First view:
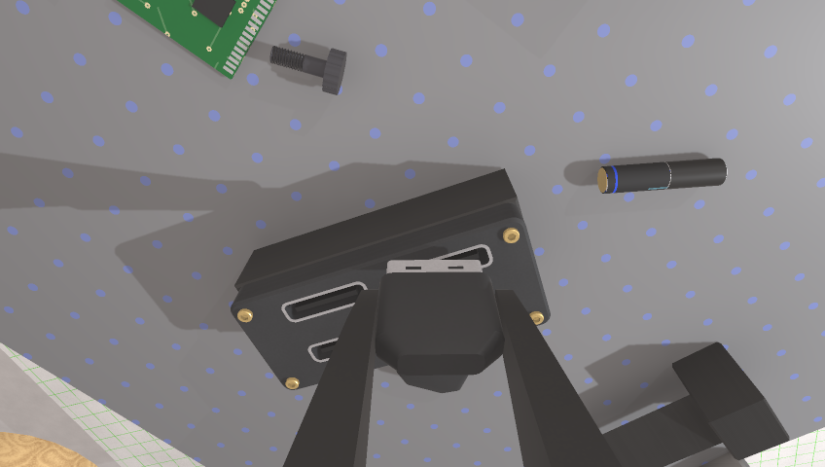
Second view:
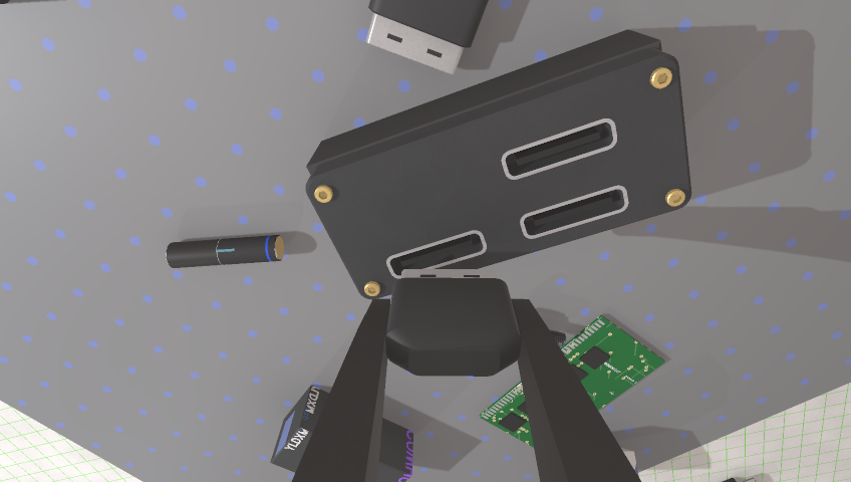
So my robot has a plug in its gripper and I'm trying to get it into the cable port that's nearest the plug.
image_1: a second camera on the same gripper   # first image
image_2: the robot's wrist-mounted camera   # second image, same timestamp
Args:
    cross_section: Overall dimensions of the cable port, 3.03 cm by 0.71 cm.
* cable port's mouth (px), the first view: (444, 267)
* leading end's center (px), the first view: (433, 267)
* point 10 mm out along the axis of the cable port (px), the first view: (446, 284)
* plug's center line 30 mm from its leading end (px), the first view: (439, 336)
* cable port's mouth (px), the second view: (436, 255)
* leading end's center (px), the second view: (449, 278)
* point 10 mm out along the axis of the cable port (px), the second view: (436, 272)
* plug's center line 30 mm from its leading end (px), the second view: (452, 338)
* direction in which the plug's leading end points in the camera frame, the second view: [0.01, -0.44, 0.90]
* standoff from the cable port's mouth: 7 mm
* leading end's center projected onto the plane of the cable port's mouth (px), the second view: (448, 266)
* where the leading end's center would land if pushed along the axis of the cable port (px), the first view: (433, 256)
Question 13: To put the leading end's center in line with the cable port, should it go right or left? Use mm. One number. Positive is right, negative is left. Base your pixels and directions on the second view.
-4
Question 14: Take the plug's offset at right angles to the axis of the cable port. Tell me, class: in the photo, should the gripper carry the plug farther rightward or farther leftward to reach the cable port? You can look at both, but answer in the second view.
It should carry it farther leftward.
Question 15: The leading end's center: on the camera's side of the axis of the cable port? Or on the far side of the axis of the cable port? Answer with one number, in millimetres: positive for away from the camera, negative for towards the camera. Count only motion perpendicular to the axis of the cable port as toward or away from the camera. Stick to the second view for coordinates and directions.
5
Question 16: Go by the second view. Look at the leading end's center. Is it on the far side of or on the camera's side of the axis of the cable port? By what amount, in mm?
far side, 5 mm
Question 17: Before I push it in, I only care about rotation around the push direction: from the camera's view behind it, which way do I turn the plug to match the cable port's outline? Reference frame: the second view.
Counterclockwise
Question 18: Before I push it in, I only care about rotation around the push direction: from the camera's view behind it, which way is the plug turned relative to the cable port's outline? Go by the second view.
Clockwise
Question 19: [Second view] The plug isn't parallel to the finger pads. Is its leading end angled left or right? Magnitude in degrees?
right, 0.7 degrees
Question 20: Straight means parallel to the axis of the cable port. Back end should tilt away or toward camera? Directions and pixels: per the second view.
away
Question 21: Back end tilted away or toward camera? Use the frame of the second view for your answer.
toward
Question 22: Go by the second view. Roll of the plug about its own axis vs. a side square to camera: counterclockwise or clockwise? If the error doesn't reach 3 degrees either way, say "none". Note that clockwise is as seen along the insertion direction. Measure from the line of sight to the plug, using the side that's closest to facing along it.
clockwise
